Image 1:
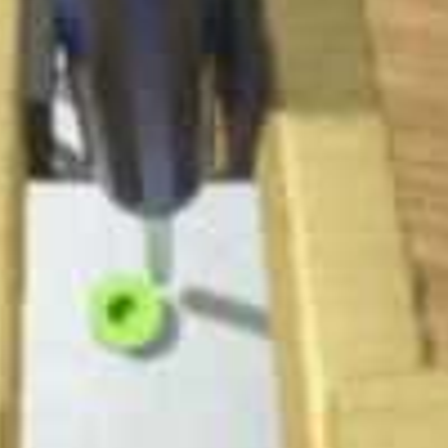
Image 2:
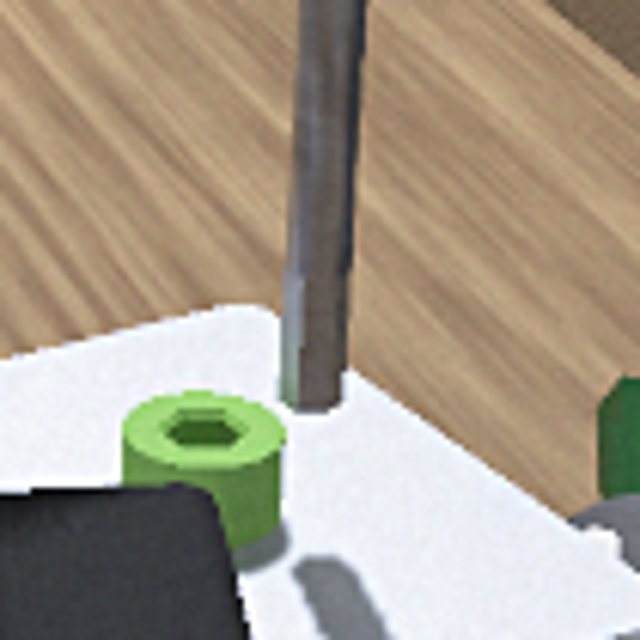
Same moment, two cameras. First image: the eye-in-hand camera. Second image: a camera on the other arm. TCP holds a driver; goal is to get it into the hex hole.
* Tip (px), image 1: [160, 274]
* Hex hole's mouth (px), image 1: [123, 310]
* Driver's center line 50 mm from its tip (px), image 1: [151, 165]
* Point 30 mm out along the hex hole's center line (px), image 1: [127, 268]
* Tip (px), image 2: [310, 404]
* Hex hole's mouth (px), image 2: [203, 428]
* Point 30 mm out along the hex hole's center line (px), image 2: [221, 23]
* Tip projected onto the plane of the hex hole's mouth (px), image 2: [308, 445]
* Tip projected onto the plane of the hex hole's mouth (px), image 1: [159, 278]
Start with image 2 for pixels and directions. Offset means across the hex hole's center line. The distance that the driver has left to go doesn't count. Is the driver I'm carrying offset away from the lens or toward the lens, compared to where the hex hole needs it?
It's offset toward the lens.
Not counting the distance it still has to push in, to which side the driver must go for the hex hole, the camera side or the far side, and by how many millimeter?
To the far side, 1.6 mm.
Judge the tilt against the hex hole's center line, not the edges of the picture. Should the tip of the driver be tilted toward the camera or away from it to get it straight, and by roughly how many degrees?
Away from the camera, 4°
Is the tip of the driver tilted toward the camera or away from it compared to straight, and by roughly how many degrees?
Toward the camera, 4°
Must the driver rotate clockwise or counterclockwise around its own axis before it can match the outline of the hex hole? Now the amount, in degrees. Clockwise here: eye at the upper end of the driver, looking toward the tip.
Unclear from this view: probably between 31° clockwise and 5° counterclockwise. A closer look or another angle would help.
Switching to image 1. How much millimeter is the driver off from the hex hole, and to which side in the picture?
5.6 mm to the right
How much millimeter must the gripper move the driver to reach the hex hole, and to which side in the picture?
5.6 mm to the left
